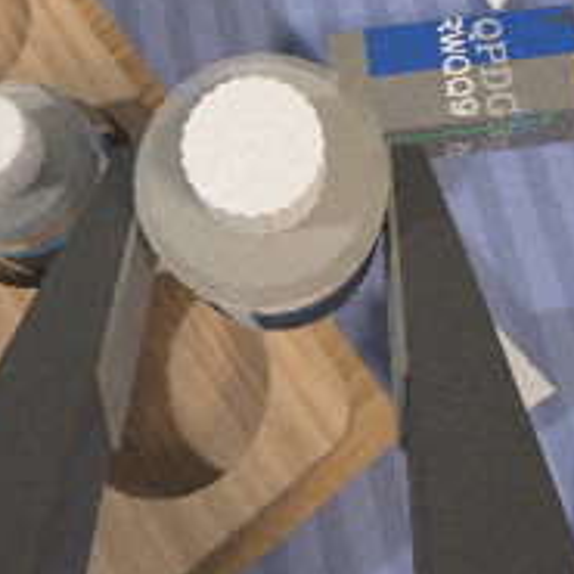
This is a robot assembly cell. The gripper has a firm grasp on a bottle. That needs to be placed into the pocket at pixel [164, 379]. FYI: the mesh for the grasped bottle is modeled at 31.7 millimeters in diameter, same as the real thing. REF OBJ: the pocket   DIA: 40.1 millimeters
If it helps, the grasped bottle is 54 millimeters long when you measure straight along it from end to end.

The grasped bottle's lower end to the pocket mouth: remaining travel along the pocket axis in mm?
Can't tell exactly when looking along the axis: roughly 25 to 46 mm. A side view would help.
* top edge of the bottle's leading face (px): [280, 146]
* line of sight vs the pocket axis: 12°
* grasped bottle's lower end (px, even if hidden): [279, 230]

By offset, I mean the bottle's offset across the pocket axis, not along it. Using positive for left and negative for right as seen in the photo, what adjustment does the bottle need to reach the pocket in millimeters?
+24.8 mm

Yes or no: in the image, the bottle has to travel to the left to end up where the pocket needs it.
Yes
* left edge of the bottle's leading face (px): [194, 230]

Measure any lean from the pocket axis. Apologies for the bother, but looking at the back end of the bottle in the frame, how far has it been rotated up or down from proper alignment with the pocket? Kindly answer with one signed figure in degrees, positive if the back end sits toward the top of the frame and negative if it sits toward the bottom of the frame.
-2°

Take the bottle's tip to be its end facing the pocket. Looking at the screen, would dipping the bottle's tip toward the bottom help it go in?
Yes
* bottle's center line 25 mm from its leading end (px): [269, 198]

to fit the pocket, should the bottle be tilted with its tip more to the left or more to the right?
right

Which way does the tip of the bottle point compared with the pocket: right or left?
Left

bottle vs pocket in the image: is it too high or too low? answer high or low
high

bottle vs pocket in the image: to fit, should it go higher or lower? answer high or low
low
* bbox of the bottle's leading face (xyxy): [194, 147, 364, 319]
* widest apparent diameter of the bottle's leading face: 174 px
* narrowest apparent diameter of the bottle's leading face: 169 px
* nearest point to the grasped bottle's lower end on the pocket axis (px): [117, 363]
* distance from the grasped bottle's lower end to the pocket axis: 31.9 mm
